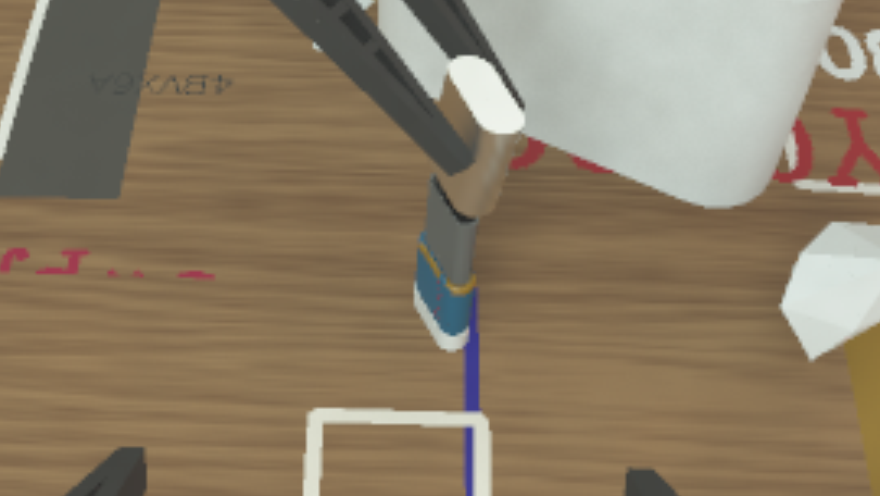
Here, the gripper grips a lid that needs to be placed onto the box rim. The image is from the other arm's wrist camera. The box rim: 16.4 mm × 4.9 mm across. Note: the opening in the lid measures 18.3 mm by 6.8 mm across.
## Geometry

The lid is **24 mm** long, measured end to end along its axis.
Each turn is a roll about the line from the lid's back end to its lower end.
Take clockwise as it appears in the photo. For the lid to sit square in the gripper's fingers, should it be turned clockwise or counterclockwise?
counterclockwise

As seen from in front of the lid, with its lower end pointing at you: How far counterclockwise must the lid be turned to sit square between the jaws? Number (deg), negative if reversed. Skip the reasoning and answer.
-32
